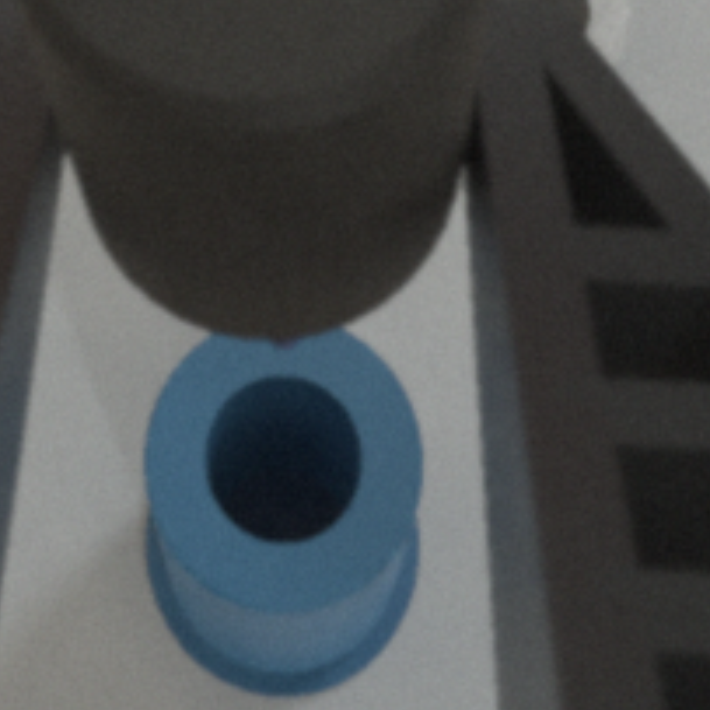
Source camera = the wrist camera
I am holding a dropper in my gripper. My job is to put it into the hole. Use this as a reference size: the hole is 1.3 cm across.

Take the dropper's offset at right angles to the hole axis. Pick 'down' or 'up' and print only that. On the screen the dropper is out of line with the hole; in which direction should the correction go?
down
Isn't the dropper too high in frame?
Yes
